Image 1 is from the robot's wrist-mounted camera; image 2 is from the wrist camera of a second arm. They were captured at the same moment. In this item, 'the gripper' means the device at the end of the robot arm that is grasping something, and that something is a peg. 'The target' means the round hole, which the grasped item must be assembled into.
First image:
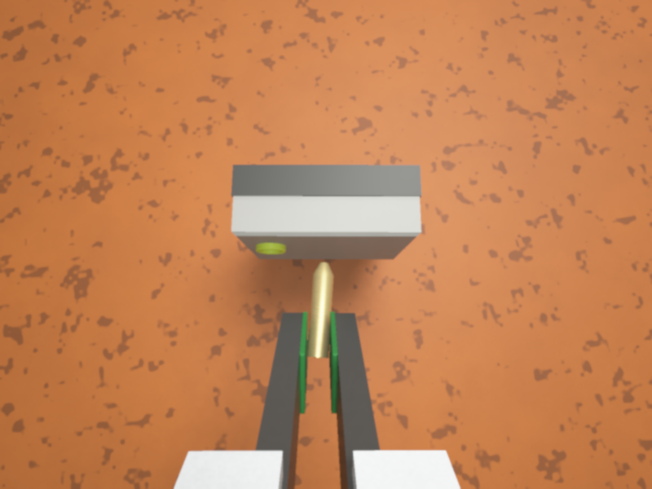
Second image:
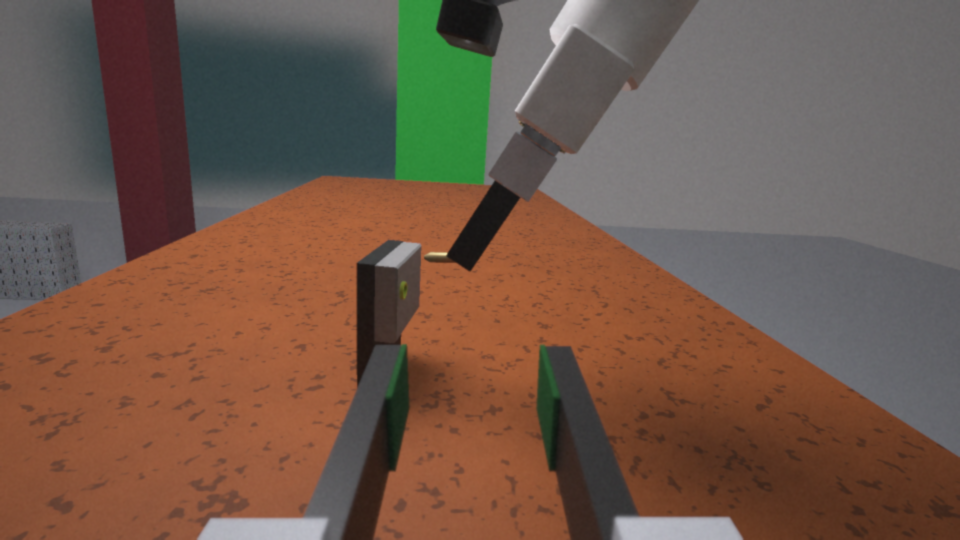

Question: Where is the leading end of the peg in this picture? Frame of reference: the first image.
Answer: [324, 263]
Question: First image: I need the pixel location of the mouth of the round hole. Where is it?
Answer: [270, 251]
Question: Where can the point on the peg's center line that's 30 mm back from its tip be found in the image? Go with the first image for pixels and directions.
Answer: [318, 346]
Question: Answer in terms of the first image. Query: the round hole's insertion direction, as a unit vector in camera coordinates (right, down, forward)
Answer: [0.00, -0.98, 0.20]
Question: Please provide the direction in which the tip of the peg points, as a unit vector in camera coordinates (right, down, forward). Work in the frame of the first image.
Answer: [0.07, -0.95, 0.29]
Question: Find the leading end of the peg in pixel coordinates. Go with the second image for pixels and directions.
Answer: [424, 257]
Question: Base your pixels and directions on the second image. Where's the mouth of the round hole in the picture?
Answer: [405, 290]
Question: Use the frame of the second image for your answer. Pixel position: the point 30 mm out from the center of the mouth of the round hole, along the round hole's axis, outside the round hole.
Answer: [447, 294]
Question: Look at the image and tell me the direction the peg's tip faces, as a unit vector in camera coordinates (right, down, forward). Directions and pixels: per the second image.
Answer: [-0.99, -0.02, 0.17]
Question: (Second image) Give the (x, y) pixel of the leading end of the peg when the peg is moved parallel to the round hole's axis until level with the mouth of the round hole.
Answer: [413, 256]
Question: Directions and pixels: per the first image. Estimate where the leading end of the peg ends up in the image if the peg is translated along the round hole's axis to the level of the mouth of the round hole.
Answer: [324, 242]
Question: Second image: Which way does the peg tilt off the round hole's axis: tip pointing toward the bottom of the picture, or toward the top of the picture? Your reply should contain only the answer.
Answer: Down
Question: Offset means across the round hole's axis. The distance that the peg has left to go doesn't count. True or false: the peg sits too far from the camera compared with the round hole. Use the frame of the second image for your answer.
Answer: True
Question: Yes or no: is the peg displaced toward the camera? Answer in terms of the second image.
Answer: No
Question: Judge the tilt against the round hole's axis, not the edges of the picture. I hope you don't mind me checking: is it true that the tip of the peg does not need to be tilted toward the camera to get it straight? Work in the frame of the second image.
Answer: No
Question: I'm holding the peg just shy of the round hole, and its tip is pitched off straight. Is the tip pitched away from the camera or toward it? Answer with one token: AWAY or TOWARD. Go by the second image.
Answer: AWAY
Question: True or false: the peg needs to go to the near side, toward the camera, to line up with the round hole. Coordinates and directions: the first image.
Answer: False
